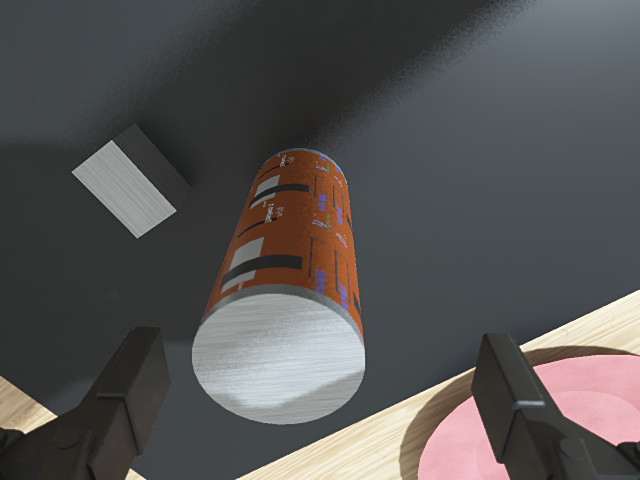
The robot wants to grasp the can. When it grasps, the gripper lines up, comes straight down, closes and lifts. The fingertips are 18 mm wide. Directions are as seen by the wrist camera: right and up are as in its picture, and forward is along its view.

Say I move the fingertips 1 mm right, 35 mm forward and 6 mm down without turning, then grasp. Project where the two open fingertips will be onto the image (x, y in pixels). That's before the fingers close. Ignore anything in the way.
(200, 347) and (444, 351)

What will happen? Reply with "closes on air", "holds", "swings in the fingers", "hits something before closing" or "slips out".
holds

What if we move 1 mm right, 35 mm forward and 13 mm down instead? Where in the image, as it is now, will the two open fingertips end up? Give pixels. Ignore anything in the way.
(201, 367) and (444, 371)

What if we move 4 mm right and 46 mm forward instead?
(218, 325) and (446, 329)

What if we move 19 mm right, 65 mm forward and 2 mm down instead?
(264, 322) and (469, 326)

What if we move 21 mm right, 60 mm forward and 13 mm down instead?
(265, 350) and (476, 354)

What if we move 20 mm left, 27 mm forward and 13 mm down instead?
(134, 373) and (390, 378)

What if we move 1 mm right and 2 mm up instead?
(168, 347) and (478, 353)
